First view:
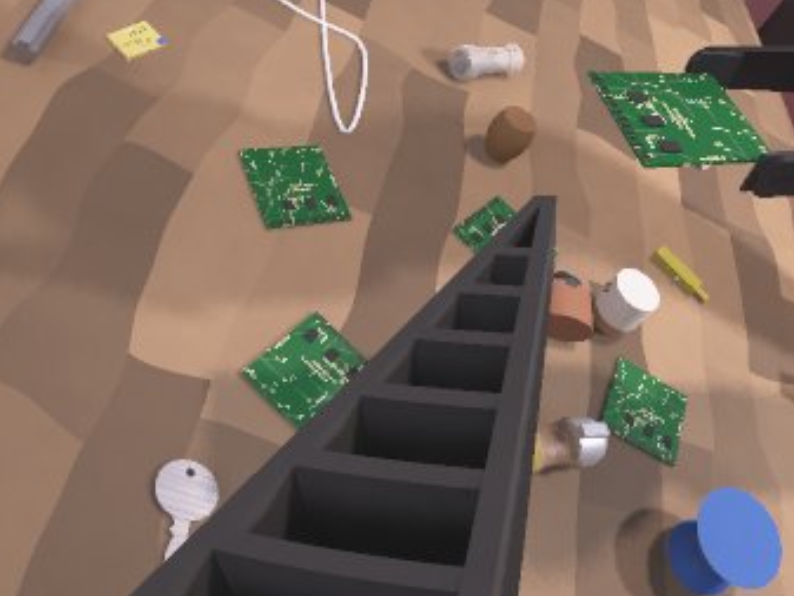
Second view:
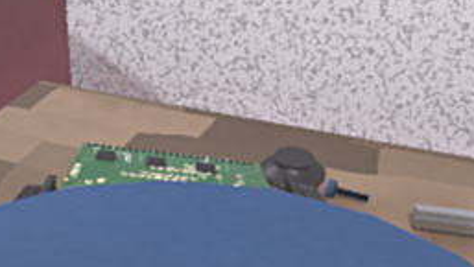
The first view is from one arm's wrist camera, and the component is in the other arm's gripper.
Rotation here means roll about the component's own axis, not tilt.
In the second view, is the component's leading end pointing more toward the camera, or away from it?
away
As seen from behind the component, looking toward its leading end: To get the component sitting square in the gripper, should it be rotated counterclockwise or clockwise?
counterclockwise
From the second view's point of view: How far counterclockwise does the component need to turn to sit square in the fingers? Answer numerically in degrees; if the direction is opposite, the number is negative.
7
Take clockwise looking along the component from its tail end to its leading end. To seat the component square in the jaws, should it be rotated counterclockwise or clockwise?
counterclockwise
